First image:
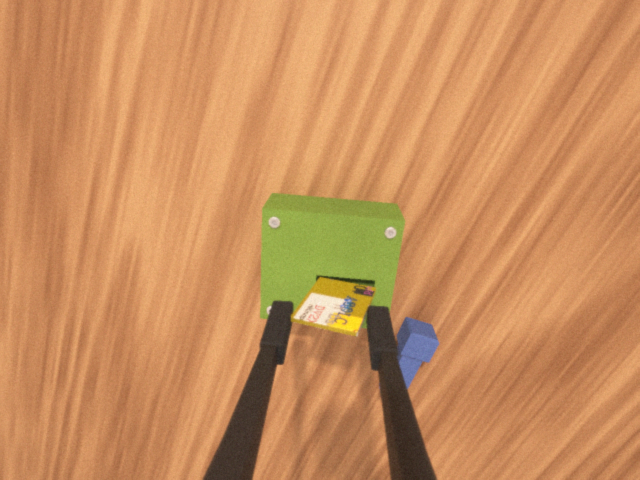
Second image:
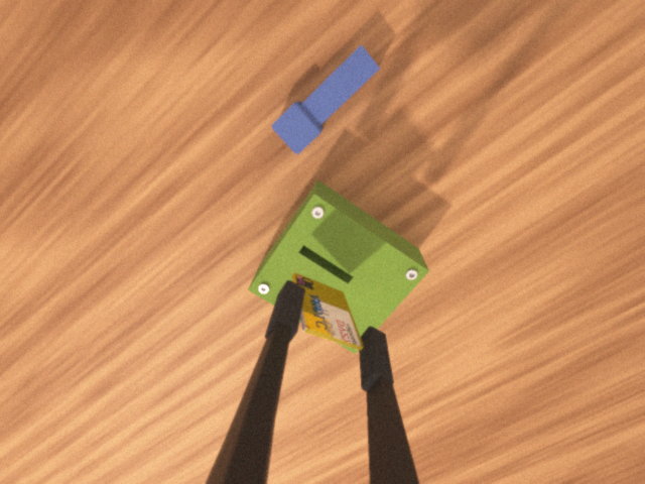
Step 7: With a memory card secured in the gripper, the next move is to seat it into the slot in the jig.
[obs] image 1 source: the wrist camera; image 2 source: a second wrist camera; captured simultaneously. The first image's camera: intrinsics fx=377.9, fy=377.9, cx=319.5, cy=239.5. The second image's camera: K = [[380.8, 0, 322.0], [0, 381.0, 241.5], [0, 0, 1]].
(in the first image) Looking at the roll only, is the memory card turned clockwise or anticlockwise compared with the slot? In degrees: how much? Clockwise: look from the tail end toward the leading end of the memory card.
Anticlockwise, 3°

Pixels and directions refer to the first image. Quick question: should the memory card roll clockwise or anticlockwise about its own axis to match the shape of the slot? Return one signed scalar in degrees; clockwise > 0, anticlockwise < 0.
+3

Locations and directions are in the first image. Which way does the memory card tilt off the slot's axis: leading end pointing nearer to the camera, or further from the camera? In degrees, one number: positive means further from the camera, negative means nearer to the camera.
+1

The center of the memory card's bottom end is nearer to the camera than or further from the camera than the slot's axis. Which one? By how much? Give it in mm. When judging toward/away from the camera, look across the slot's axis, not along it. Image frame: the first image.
Nearer, 4.6 mm

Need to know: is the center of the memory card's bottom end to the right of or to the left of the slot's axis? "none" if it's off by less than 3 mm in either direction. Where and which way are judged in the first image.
none

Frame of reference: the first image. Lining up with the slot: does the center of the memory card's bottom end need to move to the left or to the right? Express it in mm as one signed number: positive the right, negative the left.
-0.8

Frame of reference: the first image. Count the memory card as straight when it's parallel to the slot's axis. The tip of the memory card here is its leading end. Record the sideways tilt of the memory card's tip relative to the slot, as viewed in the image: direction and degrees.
Right, 16°

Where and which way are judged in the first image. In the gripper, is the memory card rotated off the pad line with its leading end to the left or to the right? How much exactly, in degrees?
Right, 16°

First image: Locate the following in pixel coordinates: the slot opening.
[345, 282]

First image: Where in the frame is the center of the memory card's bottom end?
[347, 284]

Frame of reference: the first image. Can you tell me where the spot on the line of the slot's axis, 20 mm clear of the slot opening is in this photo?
[345, 306]

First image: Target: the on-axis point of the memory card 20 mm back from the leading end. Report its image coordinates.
[333, 308]

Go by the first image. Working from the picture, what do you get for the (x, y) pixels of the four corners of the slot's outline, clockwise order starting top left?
[316, 275], [375, 280], [374, 288], [315, 283]

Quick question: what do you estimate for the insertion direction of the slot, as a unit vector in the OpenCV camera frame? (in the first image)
[0.05, -0.38, 0.93]

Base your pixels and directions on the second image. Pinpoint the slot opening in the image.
[326, 264]

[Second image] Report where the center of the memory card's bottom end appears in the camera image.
[318, 283]

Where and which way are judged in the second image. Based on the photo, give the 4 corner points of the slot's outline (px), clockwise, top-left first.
[303, 245], [353, 277], [347, 283], [298, 252]

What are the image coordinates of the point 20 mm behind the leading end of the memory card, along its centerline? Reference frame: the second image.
[327, 316]

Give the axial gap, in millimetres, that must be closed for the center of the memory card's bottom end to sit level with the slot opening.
10.5 mm

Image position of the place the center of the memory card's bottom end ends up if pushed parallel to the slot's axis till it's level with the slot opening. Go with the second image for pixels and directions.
[319, 272]

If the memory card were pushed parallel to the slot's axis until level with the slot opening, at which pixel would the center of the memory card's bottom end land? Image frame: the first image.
[346, 272]
